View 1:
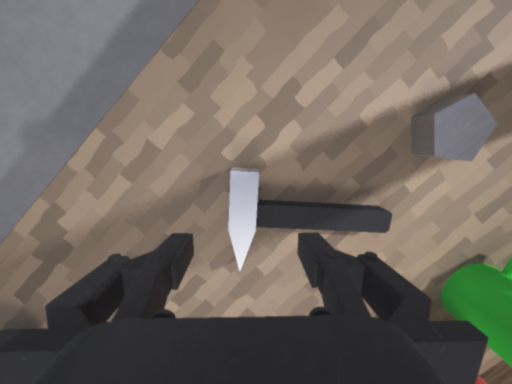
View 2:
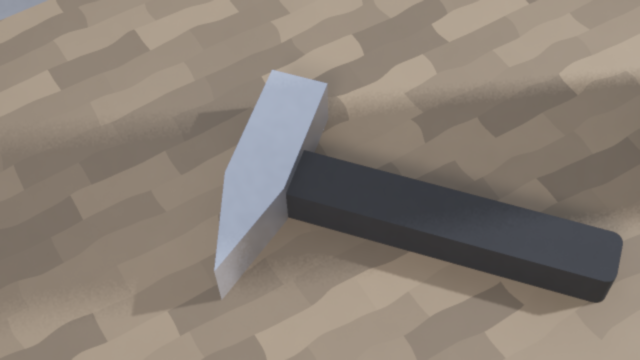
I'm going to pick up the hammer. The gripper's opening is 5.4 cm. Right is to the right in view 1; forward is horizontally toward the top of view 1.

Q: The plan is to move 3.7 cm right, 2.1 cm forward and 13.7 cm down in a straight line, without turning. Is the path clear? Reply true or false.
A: false
